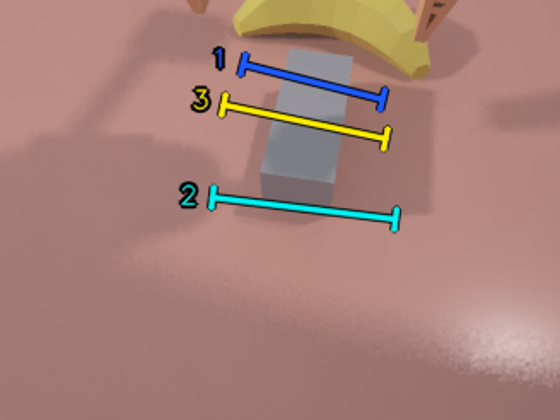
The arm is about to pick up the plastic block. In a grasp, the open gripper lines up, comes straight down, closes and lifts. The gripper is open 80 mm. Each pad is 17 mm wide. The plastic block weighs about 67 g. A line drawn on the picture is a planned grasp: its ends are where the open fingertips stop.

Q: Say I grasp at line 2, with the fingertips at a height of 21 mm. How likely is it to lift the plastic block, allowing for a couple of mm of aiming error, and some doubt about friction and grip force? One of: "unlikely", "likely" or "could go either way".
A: unlikely
